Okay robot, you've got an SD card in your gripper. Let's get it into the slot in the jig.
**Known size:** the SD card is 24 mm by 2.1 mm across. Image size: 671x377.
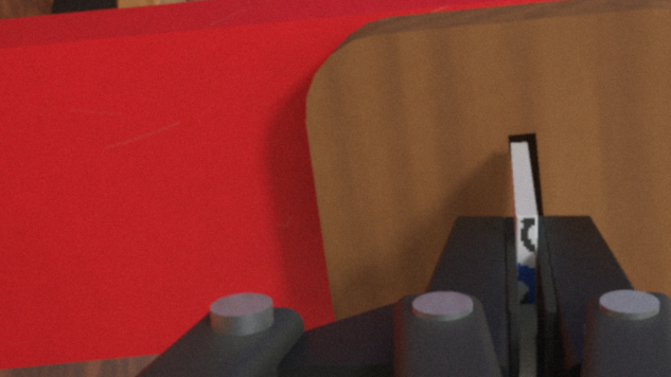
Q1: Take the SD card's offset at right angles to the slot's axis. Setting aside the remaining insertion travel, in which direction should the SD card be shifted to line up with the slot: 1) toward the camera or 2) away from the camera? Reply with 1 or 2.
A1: 2
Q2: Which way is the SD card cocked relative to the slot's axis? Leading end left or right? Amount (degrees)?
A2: 0°
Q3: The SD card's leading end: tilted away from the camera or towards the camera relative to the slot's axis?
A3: Away
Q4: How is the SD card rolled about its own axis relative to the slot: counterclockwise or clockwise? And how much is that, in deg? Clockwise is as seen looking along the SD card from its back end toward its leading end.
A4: Clockwise, 6°
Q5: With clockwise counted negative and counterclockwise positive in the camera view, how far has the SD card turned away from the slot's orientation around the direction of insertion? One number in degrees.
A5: -6°
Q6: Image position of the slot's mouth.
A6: (530, 224)
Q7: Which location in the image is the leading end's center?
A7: (518, 230)
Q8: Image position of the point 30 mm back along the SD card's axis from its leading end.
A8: (525, 322)
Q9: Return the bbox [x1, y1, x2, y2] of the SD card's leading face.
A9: [510, 142, 526, 316]
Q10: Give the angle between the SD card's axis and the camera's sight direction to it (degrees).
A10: 18°
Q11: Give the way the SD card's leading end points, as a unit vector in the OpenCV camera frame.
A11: [-0.03, -0.17, 0.99]
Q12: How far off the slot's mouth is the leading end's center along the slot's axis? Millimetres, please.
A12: 4.4 mm
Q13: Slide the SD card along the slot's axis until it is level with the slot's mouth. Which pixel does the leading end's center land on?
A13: (518, 219)
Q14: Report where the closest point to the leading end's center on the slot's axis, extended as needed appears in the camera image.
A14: (531, 235)
